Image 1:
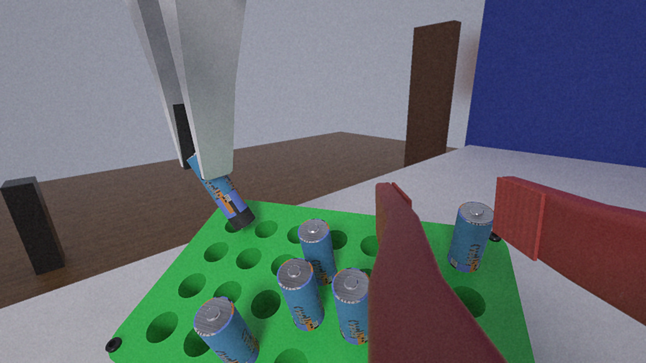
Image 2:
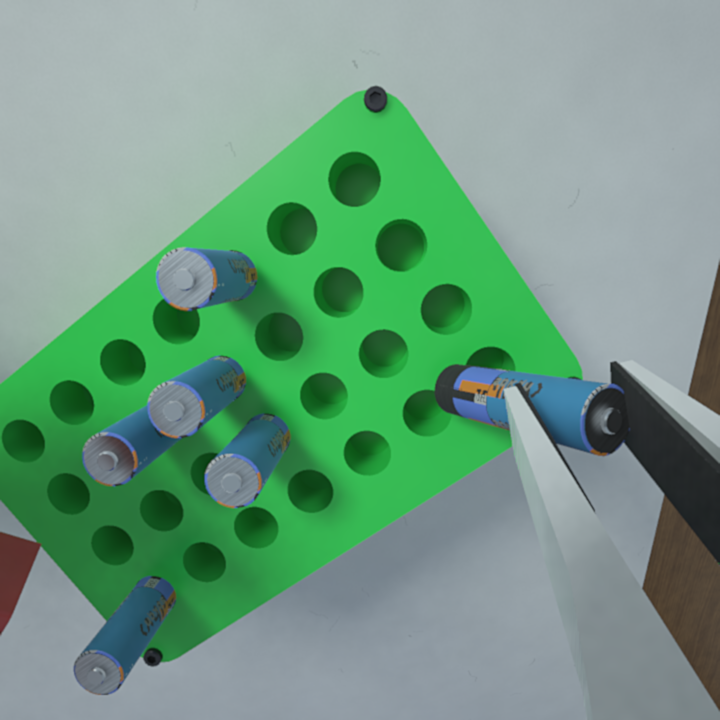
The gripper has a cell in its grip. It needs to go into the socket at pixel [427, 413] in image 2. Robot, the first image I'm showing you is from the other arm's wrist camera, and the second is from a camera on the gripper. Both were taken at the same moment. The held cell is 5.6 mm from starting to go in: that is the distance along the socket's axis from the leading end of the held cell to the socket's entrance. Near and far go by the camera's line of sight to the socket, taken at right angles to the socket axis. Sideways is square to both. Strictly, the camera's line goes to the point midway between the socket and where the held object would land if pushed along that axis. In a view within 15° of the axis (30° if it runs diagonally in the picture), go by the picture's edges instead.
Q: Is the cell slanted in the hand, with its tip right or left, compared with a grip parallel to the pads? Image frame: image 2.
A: Left
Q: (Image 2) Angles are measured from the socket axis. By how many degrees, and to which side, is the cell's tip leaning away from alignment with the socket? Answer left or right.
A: 30 degrees, left
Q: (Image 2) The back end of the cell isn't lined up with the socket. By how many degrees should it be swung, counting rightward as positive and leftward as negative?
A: -30°
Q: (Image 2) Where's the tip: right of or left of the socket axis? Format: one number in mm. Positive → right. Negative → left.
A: 9.8
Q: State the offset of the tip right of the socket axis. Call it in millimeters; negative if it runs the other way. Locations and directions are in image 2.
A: 9.8
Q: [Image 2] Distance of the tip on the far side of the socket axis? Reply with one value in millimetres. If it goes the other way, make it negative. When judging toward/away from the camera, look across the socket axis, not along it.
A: -6.4
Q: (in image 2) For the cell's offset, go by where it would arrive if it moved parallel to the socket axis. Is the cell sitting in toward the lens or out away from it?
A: in
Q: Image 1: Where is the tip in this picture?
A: [245, 223]
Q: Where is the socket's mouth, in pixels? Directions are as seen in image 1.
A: [266, 228]
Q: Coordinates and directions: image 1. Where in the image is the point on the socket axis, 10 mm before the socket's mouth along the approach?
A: [262, 217]
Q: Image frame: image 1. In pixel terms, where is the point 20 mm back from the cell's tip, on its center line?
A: [227, 197]
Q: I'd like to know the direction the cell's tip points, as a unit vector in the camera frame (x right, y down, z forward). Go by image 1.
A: [0.48, 0.84, 0.23]
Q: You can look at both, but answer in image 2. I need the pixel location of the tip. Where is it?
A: [454, 388]
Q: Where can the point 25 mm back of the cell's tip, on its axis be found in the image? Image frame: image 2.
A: [517, 401]
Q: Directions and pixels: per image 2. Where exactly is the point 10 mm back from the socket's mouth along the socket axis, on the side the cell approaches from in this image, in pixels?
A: [429, 423]
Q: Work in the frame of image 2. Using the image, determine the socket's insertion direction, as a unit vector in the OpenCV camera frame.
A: [0.07, -0.19, 0.98]
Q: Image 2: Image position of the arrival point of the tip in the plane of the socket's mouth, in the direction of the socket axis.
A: [452, 384]
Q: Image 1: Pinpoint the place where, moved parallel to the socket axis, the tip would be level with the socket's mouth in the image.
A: [248, 230]
